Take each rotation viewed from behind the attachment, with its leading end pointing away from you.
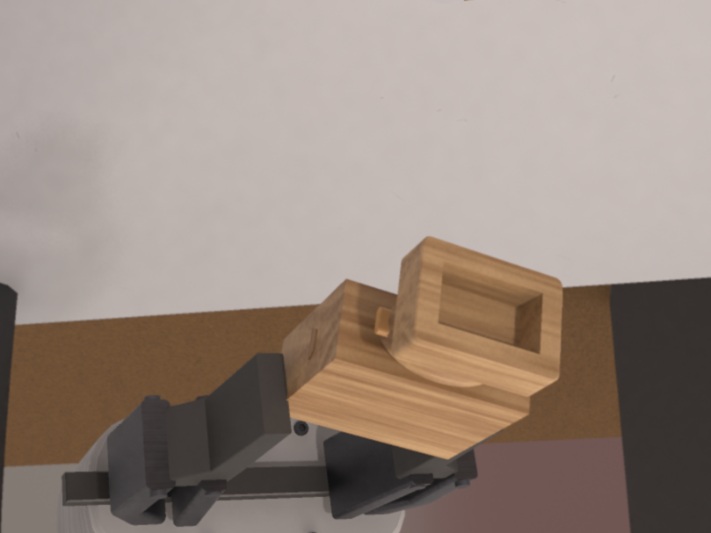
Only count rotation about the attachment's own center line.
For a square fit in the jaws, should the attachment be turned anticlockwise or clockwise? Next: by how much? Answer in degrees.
Clockwise, 15.1 degrees
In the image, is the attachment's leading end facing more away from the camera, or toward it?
Toward
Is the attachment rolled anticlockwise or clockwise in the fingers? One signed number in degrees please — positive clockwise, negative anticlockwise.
-15.1
